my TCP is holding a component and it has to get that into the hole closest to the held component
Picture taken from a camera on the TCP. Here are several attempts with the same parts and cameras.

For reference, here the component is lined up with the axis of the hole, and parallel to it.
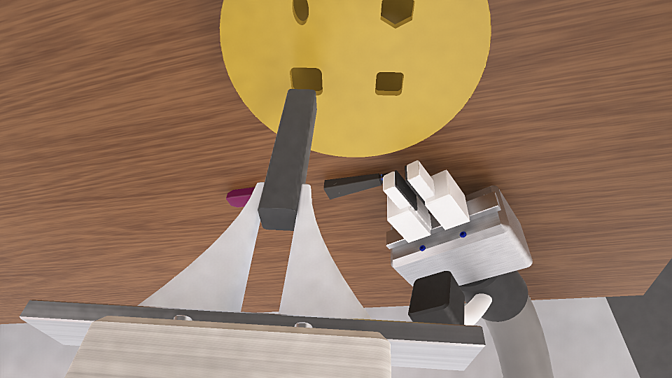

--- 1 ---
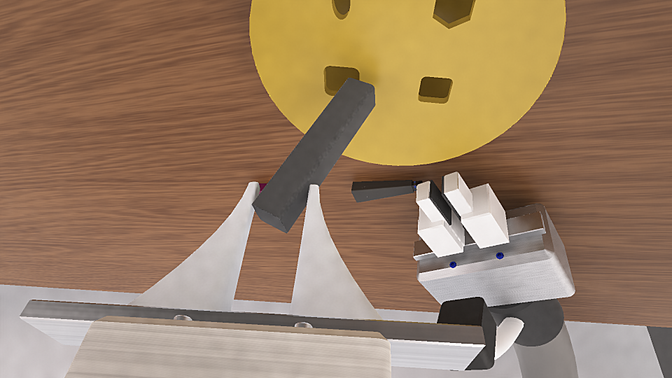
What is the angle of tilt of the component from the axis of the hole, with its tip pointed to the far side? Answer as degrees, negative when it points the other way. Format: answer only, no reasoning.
-13.1
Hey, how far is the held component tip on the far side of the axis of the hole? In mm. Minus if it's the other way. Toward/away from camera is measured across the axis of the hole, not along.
-2.1
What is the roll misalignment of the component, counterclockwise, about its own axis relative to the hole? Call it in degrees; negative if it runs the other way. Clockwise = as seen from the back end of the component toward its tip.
+3.2
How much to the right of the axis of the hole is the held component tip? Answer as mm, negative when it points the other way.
+10.8
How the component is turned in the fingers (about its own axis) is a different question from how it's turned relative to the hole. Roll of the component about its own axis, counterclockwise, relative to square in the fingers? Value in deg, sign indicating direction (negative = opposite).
+6.2
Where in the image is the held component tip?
[361, 92]
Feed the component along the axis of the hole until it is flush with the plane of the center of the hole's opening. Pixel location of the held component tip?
[363, 83]

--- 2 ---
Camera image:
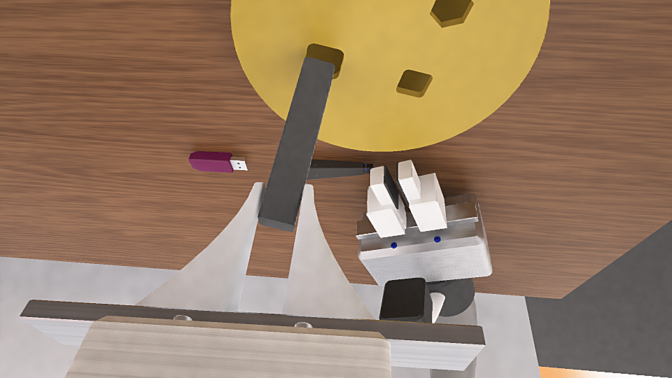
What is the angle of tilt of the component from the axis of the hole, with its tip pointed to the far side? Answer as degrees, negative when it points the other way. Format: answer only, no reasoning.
-15.7
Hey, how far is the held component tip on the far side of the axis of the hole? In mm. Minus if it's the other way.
+1.1
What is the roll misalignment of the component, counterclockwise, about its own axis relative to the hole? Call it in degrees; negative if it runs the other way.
+2.3
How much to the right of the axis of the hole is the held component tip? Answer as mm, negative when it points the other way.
-1.6
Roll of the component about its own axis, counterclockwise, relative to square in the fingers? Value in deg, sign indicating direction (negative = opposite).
-9.9
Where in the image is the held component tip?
[318, 69]
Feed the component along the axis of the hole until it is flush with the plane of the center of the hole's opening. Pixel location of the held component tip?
[319, 63]

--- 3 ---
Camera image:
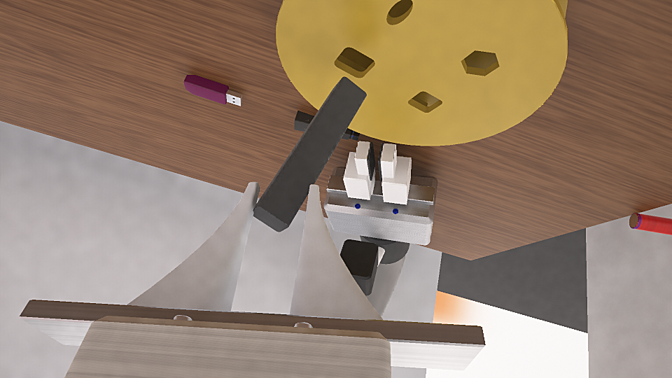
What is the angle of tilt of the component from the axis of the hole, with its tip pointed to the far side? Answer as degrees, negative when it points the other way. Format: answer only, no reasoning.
+5.4
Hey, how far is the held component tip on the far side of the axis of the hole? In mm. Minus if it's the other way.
-0.7
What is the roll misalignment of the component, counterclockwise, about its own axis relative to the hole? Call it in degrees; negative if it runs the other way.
+1.1
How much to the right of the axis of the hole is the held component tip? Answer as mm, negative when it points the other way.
+1.5
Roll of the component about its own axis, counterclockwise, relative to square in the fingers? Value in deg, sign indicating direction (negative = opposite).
-29.5
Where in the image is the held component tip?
[349, 92]
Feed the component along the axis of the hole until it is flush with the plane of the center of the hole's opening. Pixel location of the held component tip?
[357, 63]

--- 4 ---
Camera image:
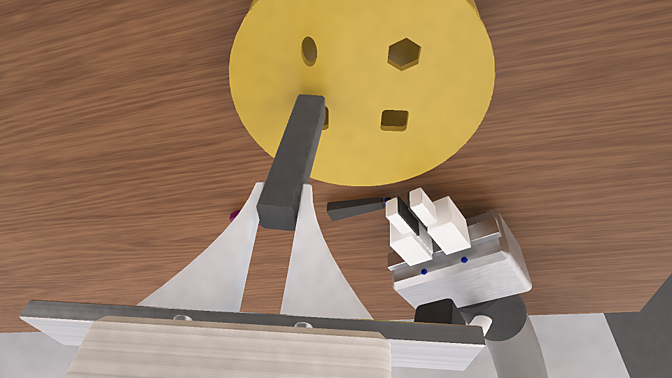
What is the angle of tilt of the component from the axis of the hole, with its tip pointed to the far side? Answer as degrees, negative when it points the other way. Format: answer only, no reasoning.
+2.4
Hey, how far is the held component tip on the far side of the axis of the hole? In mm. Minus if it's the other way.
-11.9
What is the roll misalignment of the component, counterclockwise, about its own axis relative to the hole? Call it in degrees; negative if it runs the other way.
+0.5
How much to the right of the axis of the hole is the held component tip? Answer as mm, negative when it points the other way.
-1.7
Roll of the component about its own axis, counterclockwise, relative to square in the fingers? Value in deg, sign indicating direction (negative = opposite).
-0.1
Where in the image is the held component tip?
[311, 106]
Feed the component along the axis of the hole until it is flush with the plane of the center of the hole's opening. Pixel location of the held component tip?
[312, 100]

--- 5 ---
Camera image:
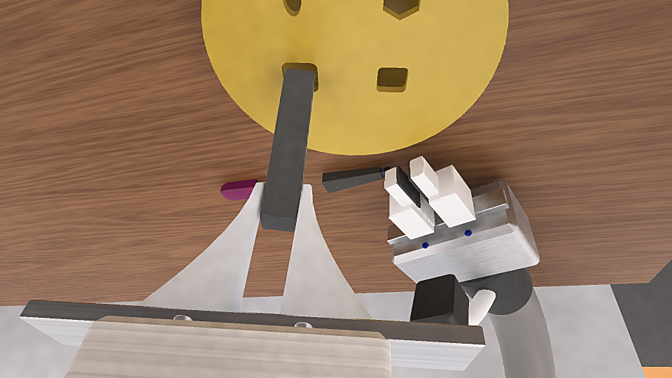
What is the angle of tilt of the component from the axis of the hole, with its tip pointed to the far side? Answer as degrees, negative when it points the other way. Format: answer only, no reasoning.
-7.7
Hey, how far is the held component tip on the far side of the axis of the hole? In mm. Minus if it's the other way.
-0.7
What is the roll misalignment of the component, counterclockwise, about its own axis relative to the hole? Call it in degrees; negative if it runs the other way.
-7.8
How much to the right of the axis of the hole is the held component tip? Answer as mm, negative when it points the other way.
-0.2
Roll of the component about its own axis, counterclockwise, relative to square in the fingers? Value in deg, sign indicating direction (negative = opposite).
-7.8
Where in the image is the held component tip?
[299, 80]
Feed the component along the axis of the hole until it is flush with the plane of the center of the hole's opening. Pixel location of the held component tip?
[300, 76]
